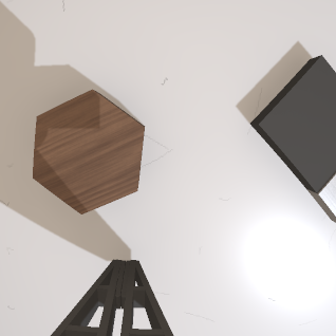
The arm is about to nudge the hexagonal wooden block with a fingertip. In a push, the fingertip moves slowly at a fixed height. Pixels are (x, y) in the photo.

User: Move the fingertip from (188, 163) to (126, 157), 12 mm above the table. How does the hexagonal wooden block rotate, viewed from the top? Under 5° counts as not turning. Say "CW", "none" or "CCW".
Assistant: none

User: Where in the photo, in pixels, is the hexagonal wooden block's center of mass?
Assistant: (89, 151)
